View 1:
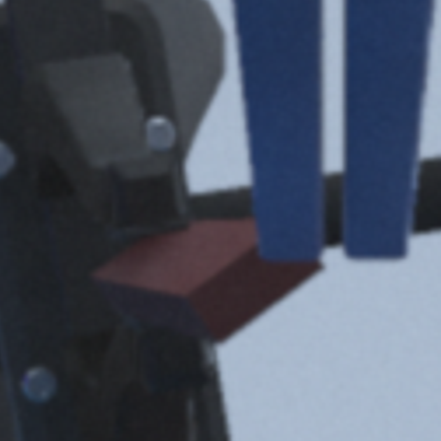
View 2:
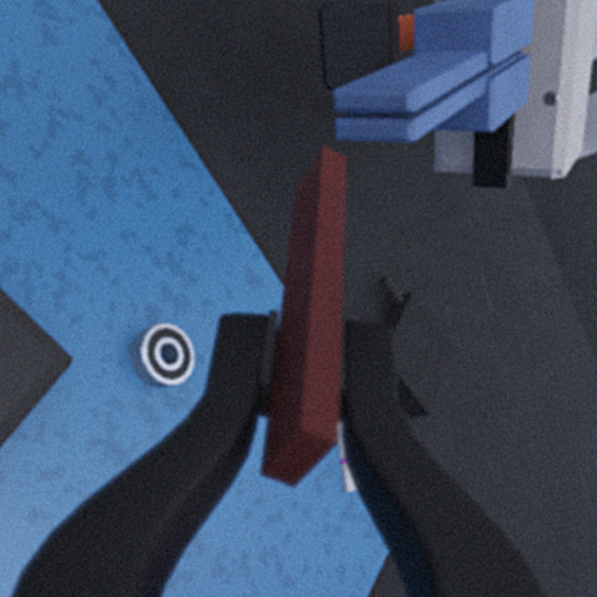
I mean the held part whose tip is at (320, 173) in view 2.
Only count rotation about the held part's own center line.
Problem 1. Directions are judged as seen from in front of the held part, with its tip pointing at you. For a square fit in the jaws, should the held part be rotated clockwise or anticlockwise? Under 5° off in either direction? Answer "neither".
Clockwise
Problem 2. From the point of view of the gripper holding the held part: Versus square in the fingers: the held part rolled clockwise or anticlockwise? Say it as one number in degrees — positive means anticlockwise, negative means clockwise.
-26
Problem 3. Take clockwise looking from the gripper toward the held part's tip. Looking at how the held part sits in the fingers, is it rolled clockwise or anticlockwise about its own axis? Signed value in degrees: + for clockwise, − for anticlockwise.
26
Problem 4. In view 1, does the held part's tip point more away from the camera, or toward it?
Toward
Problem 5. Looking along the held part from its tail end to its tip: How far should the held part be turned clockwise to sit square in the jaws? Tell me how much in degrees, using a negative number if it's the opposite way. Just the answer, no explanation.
-26
